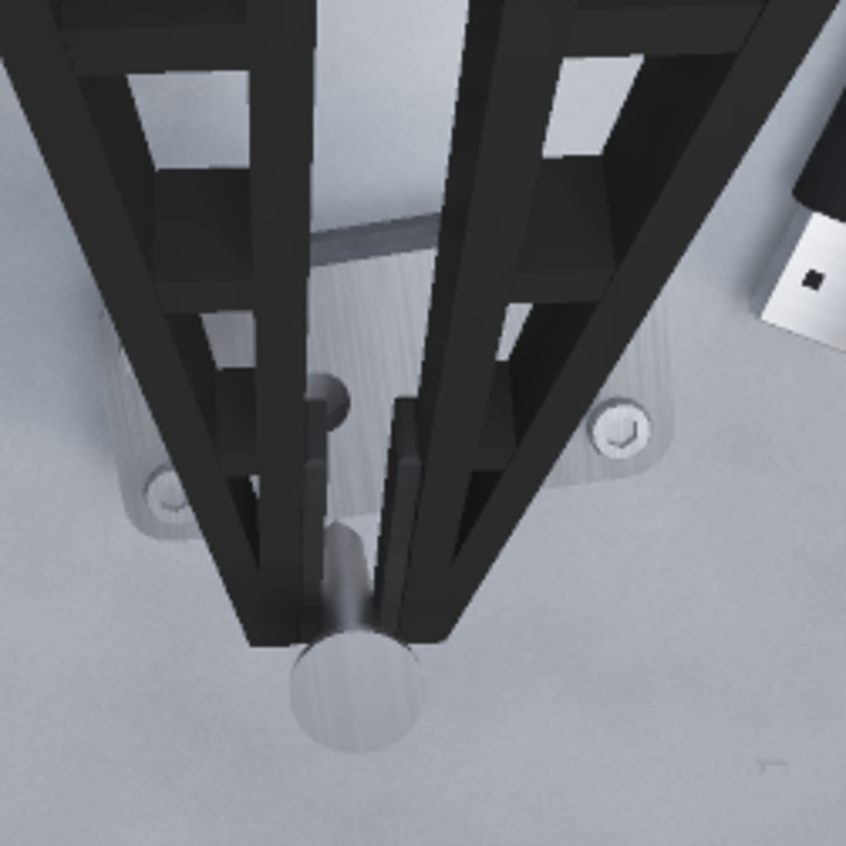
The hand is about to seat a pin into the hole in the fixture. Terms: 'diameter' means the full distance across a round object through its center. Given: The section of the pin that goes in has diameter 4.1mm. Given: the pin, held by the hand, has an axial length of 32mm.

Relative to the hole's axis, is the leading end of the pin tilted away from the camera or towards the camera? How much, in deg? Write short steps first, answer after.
Leading end at [335, 523]
30 mm back along its center line: [355, 677]
If it were straight, that would be at [355, 677]
The difference has a component of 0.3 px towards the camera
At about 13.46 px/mm, that's 0.3 / 13.46 = 0.0 mm
Its back end leans asin(0.0 / 30) = 0° that way
Answer: 0 degrees
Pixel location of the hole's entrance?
[317, 403]
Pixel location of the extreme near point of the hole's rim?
[313, 372]
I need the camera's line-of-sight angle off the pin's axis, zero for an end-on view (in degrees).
20 degrees
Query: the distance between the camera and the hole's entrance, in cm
18.0 cm
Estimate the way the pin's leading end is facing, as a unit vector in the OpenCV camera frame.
[0.04, -0.39, 0.92]
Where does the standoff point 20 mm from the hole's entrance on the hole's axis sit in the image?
[325, 467]
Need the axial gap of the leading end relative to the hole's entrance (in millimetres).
33.0 mm
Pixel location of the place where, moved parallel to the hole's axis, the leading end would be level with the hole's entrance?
[320, 408]
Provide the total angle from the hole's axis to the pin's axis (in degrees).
0 degrees
